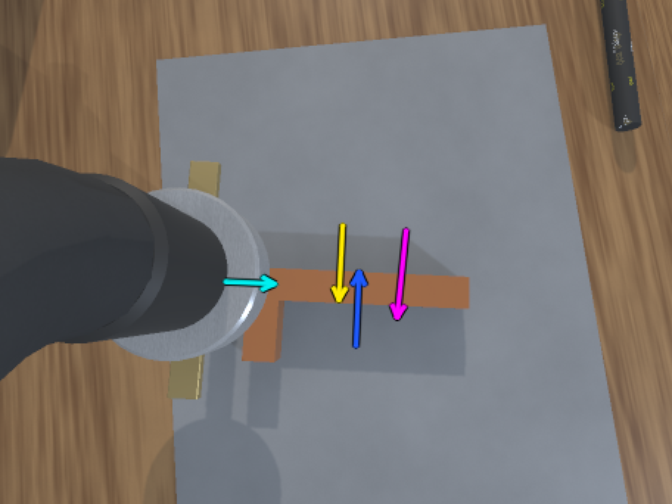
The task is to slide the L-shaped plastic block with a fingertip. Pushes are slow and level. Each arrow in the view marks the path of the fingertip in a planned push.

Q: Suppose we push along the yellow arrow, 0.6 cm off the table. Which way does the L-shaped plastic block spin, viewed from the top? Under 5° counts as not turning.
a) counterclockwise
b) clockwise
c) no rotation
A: c
